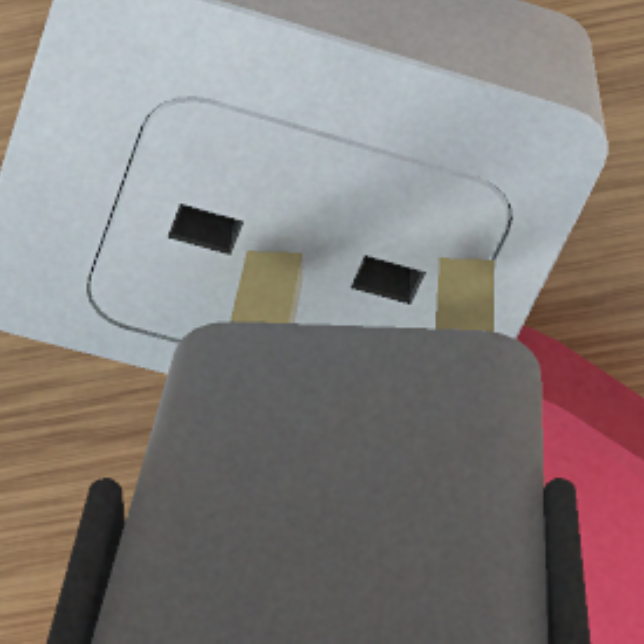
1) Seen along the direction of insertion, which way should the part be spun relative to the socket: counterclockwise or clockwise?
It should be spun clockwise.
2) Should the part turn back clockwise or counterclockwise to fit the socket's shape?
clockwise
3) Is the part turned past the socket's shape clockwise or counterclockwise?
counterclockwise
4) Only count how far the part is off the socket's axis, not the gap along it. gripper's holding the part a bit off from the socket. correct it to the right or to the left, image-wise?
to the left
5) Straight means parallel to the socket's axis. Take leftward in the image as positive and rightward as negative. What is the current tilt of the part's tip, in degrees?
-2°
